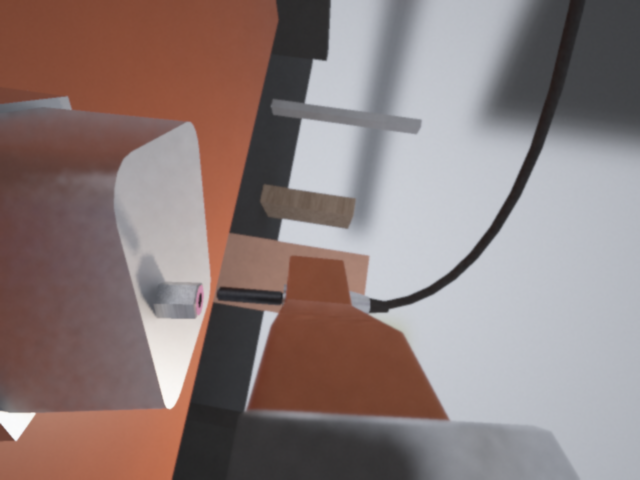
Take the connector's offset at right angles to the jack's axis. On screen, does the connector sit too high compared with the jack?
Yes
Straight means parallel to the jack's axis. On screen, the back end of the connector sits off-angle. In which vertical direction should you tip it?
Up
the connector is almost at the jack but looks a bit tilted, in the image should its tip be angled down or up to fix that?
its tip should be angled down.
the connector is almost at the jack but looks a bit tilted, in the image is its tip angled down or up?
its tip is angled up.
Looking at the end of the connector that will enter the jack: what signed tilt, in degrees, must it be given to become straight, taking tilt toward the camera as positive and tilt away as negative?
3°
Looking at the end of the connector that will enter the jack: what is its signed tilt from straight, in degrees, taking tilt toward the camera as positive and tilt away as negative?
-3°
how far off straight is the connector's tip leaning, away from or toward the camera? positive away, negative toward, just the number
+3°
